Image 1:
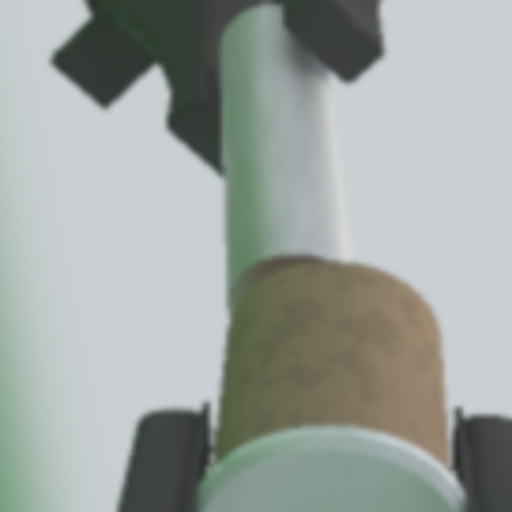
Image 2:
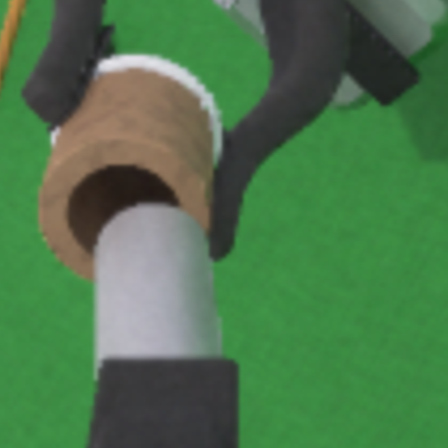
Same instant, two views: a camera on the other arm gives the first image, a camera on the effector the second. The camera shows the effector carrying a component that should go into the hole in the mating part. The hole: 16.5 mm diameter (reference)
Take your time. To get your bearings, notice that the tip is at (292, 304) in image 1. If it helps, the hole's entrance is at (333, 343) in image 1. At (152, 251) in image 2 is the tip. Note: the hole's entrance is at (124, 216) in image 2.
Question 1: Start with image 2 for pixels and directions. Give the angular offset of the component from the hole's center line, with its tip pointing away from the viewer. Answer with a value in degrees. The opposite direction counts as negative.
-1.7
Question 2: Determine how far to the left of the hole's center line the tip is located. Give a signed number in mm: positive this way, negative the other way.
-5
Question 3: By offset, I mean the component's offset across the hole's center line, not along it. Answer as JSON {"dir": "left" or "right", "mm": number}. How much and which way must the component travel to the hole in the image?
{"dir": "left", "mm": 5}
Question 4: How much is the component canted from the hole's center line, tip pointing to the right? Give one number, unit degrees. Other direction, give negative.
-4.9
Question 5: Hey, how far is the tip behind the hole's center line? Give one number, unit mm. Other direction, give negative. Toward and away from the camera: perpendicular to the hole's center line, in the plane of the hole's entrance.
2
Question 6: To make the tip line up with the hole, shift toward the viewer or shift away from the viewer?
Toward
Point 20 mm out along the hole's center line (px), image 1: (335, 239)
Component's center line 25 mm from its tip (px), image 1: (282, 179)
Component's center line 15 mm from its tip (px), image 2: (156, 312)
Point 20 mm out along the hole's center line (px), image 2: (113, 288)
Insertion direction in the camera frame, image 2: [-0.03, -0.29, 0.96]
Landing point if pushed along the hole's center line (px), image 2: (154, 232)
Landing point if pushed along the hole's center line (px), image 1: (291, 335)
